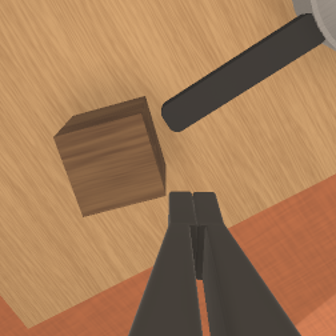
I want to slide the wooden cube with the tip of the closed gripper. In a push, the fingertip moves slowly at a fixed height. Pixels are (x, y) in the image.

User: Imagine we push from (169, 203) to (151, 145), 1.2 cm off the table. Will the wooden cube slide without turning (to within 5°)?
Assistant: No
